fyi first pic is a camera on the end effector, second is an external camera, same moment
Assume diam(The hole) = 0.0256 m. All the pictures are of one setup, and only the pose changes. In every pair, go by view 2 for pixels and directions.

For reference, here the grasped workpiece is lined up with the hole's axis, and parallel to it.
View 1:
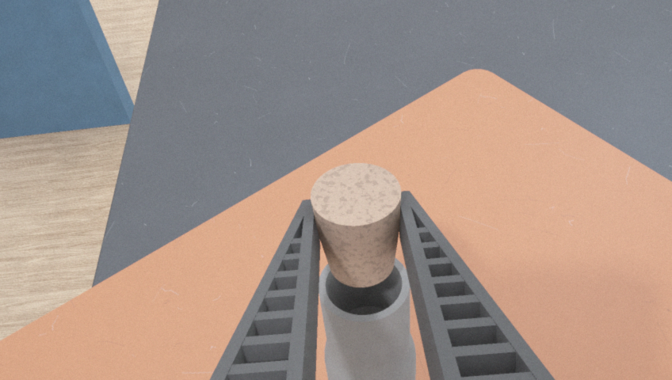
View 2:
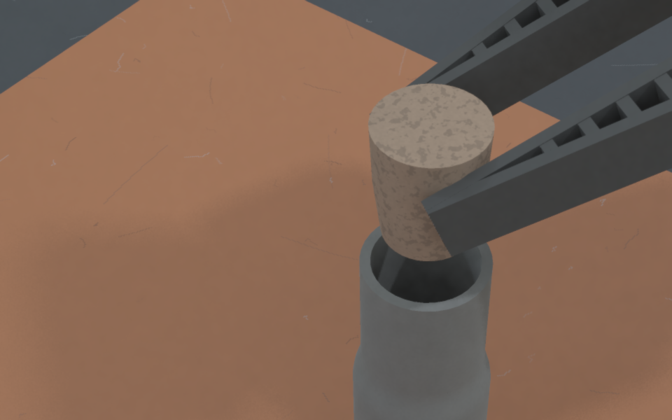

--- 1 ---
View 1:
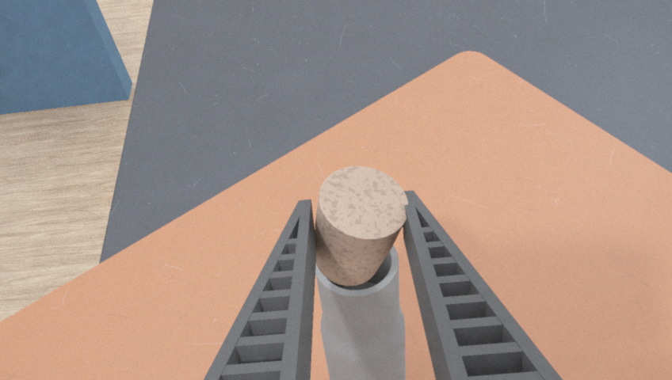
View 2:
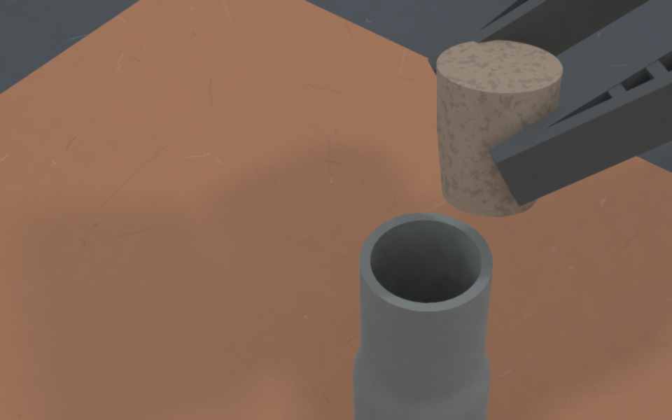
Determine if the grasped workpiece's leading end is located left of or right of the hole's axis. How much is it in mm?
Right, 13.2 mm

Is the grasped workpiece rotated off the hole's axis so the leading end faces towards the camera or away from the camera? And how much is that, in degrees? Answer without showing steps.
Towards, 15°

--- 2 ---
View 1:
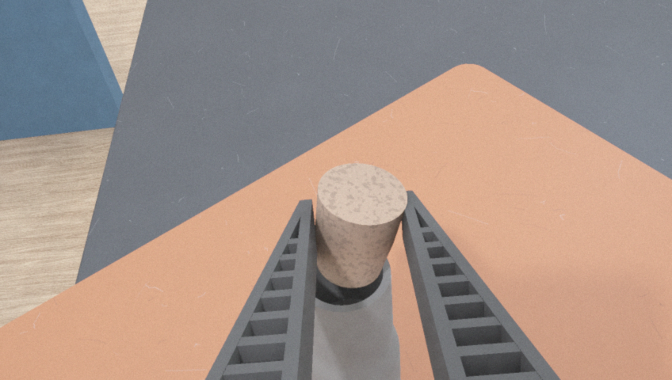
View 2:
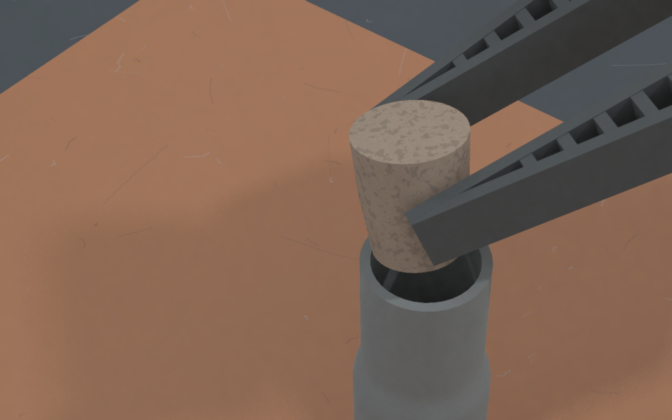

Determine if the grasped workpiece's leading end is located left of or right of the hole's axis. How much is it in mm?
Left, 2.0 mm

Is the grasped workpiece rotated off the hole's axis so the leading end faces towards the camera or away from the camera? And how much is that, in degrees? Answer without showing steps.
Towards, 10°

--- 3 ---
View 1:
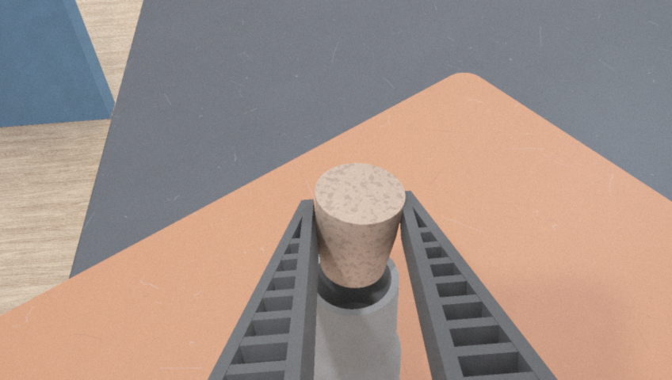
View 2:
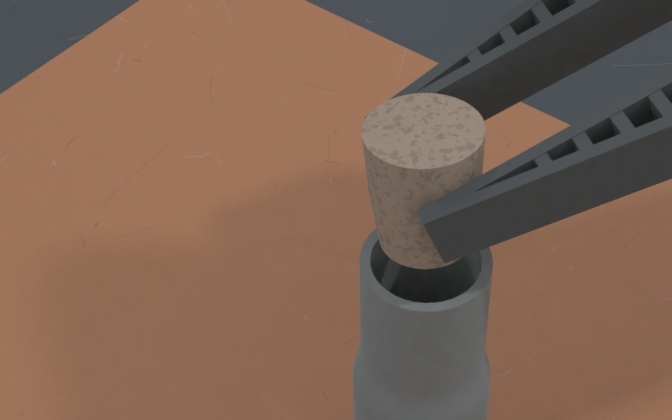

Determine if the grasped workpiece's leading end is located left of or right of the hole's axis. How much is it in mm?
Left, 0.2 mm

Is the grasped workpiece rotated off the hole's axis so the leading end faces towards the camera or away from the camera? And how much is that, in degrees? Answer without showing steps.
Towards, 4°

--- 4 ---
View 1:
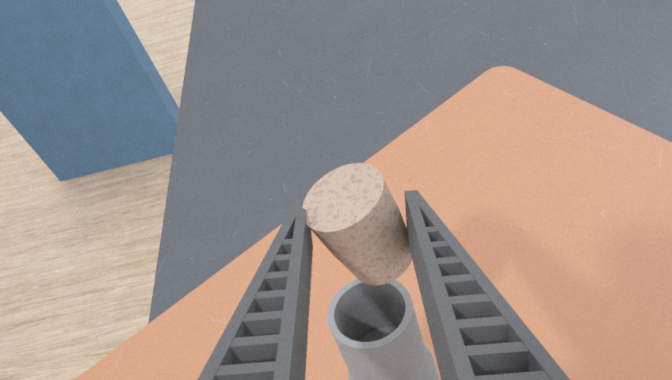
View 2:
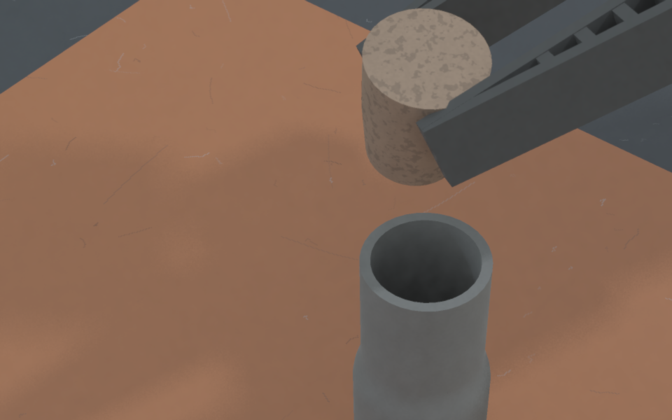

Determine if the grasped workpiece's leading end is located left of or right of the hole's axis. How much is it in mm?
Left, 3.8 mm

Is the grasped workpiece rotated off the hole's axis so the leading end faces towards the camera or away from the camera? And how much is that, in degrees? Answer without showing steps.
Away, 11°

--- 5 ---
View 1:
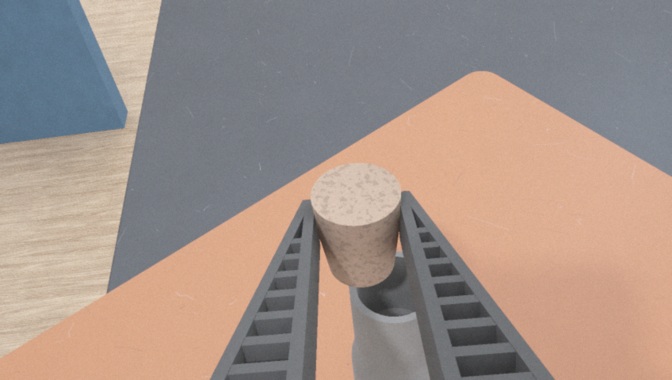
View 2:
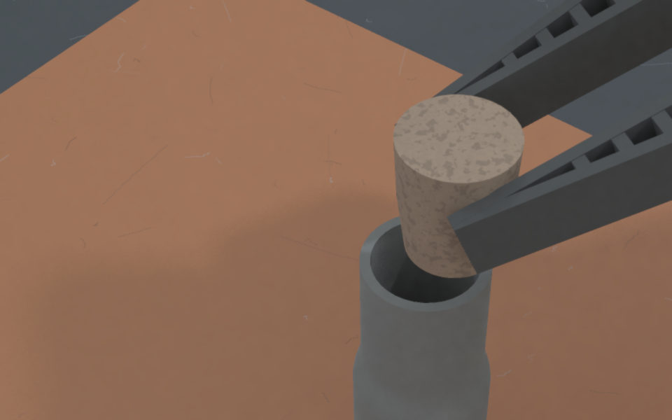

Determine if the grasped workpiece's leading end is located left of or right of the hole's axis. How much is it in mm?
Right, 5.6 mm

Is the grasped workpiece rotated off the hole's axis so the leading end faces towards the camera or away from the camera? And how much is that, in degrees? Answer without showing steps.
0°
